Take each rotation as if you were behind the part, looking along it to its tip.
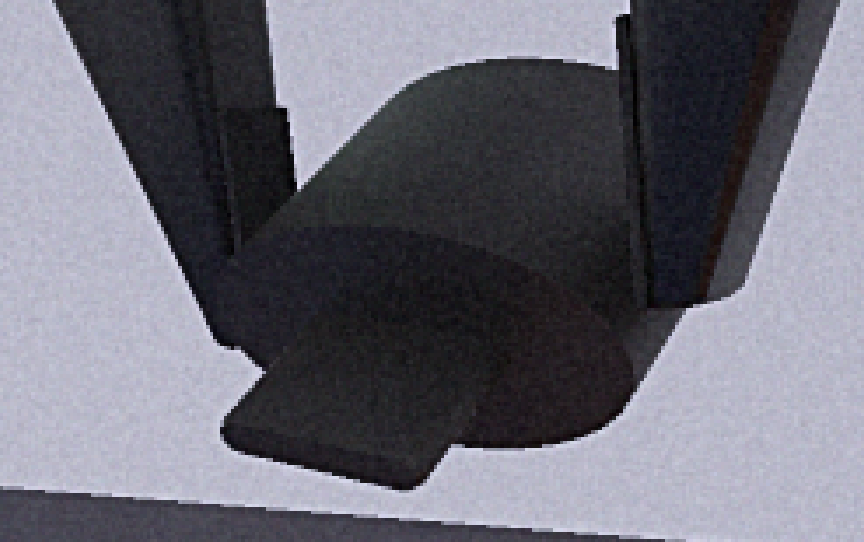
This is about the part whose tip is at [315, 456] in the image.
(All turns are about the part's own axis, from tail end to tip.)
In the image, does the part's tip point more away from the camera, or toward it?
toward

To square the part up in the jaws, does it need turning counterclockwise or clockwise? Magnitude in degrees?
clockwise, 16°

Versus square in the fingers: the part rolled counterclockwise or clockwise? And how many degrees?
counterclockwise, 16°
